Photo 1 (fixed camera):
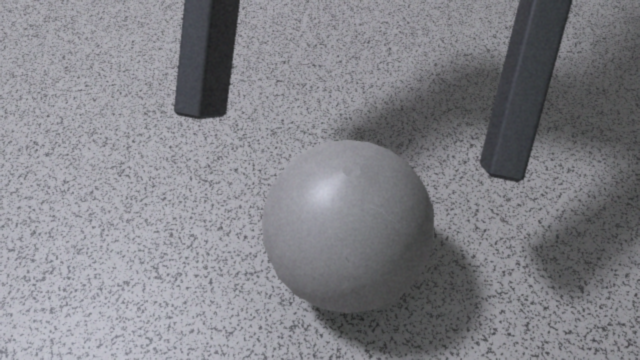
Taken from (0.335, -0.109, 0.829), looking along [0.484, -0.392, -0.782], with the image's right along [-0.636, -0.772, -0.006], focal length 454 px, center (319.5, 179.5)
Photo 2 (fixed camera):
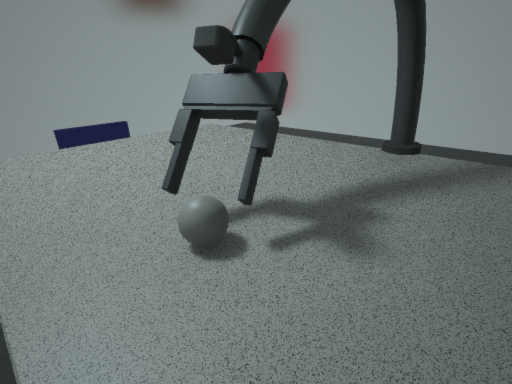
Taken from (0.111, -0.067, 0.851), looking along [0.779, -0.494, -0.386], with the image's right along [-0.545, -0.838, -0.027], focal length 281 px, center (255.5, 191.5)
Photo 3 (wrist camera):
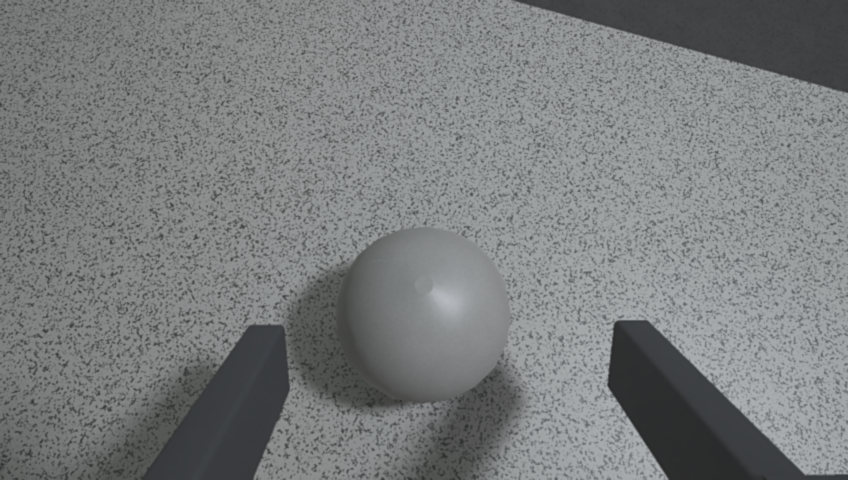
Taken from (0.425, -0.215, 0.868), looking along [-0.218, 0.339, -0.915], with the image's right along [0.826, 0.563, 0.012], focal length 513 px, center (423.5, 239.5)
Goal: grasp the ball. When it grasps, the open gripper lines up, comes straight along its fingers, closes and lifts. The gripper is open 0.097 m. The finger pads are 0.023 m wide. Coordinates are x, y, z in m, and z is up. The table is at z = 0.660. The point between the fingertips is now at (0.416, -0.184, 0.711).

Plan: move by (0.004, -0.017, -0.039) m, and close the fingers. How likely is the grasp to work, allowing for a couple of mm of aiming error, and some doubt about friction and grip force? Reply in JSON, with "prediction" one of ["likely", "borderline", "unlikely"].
{"prediction": "unlikely"}

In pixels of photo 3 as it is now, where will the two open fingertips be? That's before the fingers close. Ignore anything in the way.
(290, 423) and (559, 419)

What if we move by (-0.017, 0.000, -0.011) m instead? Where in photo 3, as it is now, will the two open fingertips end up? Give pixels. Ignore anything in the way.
(257, 333) and (552, 329)

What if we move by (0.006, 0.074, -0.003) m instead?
(440, 195) and (713, 193)

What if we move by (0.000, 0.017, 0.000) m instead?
(323, 313) and (631, 309)

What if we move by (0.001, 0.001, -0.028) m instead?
(310, 372) and (584, 369)

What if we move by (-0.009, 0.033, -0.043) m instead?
(350, 297) and (589, 294)

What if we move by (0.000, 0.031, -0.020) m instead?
(358, 295) and (627, 292)
